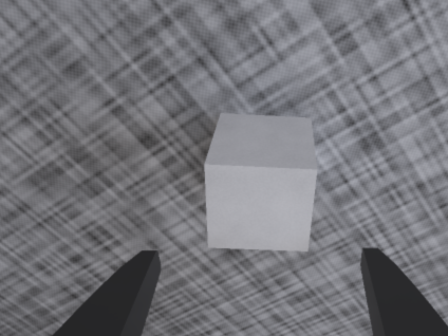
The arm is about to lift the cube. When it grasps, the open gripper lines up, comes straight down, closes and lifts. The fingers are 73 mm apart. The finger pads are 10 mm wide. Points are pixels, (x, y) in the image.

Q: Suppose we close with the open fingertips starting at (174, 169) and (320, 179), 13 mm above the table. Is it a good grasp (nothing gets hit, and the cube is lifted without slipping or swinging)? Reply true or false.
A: true
